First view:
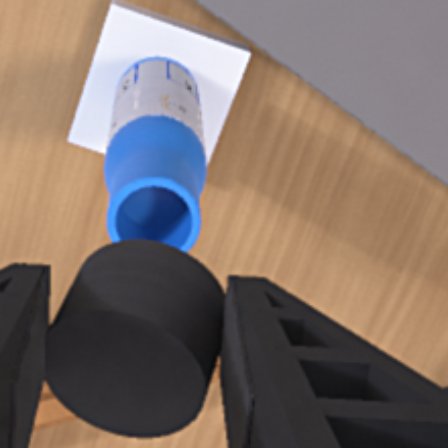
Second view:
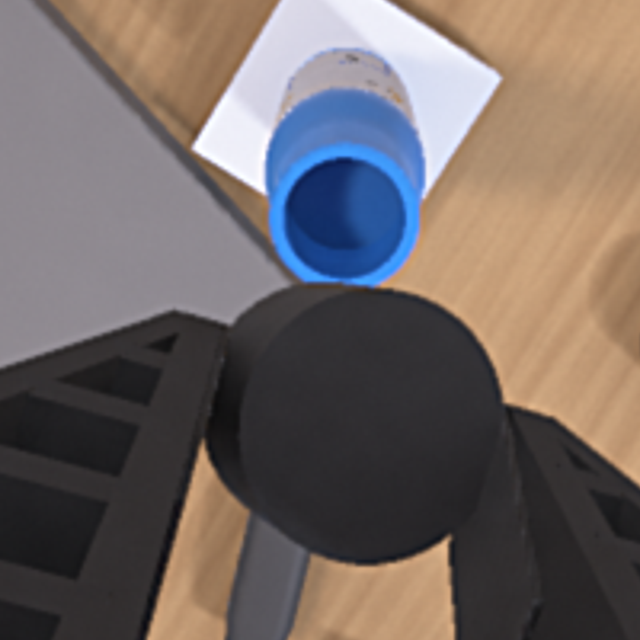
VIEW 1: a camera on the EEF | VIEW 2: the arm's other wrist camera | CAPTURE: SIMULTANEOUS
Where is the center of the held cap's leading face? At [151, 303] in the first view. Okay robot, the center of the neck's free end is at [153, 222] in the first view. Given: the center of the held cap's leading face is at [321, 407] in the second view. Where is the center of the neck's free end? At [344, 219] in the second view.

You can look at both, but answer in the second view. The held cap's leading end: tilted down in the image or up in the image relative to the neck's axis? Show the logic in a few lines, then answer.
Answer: Leading end at [321, 407]
10 mm back along its center line: [357, 421]
If it were straight, that would be at [319, 446]
The difference has a component of 22.3 px up in the image
At about 12.1 px/mm, that's 22.3 / 12.1 = 1.8 mm
Its tail end leans asin(1.8 / 10) = 10° that way, so its leading end points down in the image
Answer: down
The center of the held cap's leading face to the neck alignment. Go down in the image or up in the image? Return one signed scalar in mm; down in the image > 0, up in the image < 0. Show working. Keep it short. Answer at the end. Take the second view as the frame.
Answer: Leading end at [321, 407], neck at [344, 219]
Gap along the axis ≈ 47.4 mm
Pushed straight on, it lands at [328, 278]
Its miss has a component of 59.0 px down in the image
Scale that way ≈ 8.89 px/mm
Offset = 59.0 / 8.89 = 6.6 mm
Answer: -6.6
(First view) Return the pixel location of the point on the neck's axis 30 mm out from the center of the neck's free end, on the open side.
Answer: [151, 294]
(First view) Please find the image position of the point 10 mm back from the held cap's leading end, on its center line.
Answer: [131, 353]
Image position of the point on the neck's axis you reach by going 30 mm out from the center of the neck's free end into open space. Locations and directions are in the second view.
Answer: [343, 282]
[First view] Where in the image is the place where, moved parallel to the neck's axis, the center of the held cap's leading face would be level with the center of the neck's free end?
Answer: [155, 185]
